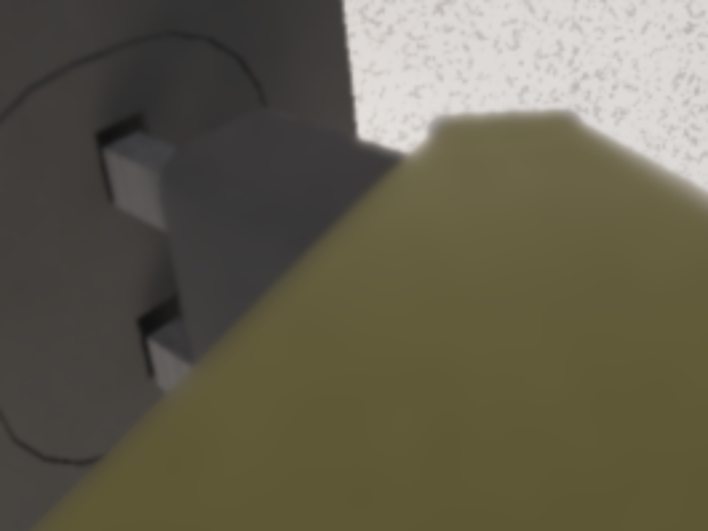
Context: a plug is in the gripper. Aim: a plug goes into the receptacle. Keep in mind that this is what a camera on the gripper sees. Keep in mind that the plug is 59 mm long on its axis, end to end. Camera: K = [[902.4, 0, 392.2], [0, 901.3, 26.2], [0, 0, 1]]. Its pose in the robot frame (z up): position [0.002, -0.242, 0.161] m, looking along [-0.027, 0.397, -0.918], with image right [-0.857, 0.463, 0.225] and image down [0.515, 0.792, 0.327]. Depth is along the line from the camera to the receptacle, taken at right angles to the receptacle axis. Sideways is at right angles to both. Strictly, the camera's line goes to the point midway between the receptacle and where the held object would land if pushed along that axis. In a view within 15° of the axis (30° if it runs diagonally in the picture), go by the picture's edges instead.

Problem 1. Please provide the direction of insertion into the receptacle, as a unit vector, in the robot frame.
[0.51, -0.22, -0.83]

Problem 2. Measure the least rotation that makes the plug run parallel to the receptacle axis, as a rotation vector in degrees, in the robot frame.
[0, 2, -1]

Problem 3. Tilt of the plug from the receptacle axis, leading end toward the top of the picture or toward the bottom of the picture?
Down

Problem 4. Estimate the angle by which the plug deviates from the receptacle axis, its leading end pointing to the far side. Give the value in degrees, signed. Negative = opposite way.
0

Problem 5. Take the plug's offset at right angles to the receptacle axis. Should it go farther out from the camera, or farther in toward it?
Farther out from the camera, 1 mm.

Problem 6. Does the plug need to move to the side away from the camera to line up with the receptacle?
Yes
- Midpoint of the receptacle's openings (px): [146, 249]
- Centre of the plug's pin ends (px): [146, 262]
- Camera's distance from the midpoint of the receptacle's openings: 10.0 cm
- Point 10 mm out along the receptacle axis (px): [203, 285]
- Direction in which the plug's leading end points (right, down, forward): [-0.75, -0.16, 0.65]
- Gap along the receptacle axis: 2 mm
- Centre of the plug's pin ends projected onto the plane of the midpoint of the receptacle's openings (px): [137, 256]
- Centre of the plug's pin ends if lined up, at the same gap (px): [156, 255]
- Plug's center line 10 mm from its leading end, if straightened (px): [204, 299]
